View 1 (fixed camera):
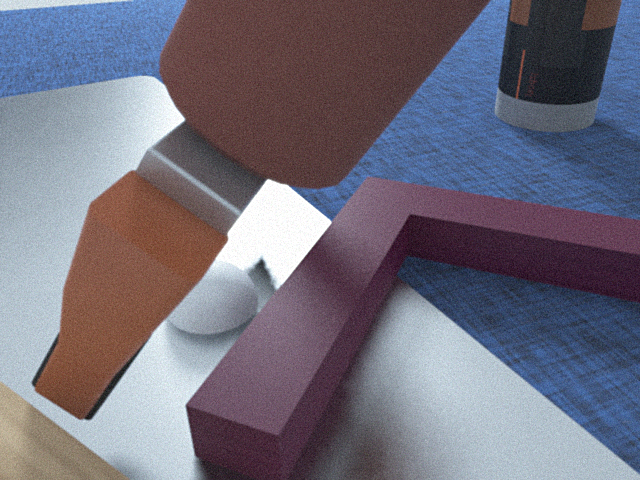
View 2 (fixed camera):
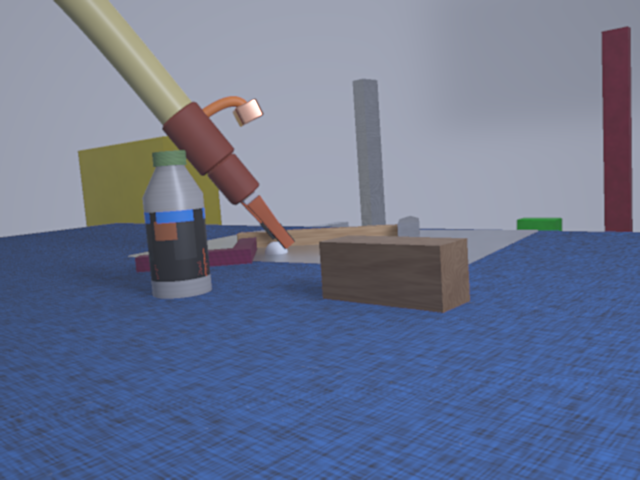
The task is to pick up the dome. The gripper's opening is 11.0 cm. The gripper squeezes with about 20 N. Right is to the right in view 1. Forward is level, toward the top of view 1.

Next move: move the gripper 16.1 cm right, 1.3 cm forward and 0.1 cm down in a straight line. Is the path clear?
No.
